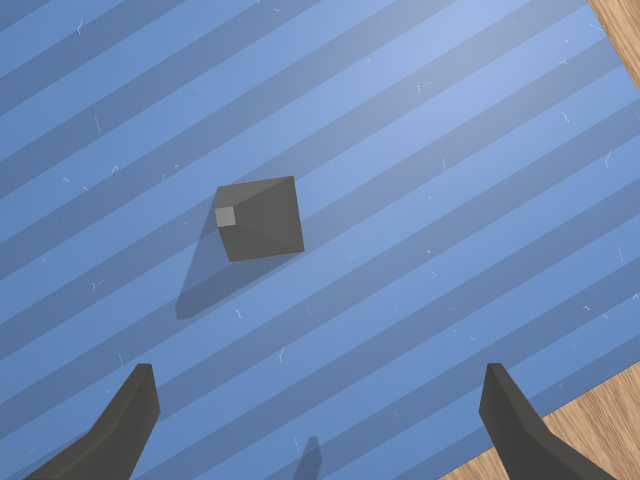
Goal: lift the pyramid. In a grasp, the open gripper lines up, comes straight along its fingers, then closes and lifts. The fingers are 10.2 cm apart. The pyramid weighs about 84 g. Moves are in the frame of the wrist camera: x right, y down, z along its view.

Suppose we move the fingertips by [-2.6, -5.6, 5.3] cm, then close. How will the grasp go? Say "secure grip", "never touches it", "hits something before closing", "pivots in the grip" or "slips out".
secure grip

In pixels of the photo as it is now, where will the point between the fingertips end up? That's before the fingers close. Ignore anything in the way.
[259, 219]

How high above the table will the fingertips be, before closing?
8.1 cm

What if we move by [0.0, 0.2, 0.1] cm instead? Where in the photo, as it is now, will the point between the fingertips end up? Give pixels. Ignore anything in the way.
[319, 393]

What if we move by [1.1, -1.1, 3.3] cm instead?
[347, 331]

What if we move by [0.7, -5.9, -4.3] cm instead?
[351, 180]

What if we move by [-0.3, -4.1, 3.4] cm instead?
[311, 254]

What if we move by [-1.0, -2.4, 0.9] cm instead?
[289, 307]

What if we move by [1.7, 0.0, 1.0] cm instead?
[371, 377]

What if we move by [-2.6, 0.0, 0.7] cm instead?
[239, 381]
